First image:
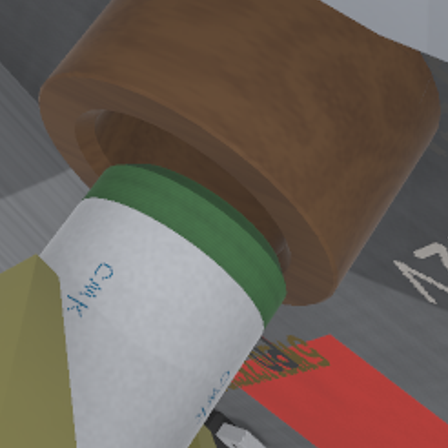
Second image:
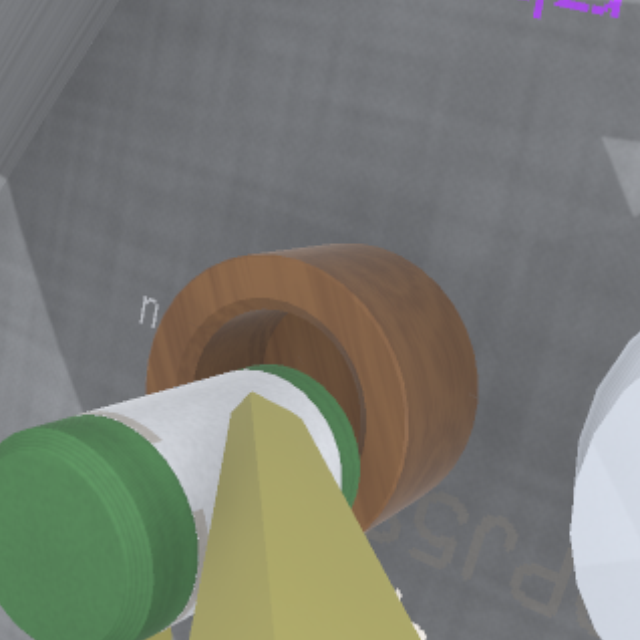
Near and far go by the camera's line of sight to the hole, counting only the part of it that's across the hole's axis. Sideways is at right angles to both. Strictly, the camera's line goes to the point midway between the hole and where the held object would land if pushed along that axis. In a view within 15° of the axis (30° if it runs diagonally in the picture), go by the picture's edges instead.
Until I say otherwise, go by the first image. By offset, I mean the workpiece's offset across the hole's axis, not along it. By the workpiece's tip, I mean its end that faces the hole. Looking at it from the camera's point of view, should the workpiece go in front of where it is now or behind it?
behind

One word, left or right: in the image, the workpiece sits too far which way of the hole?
right

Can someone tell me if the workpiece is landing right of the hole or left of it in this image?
It's landing right of it.
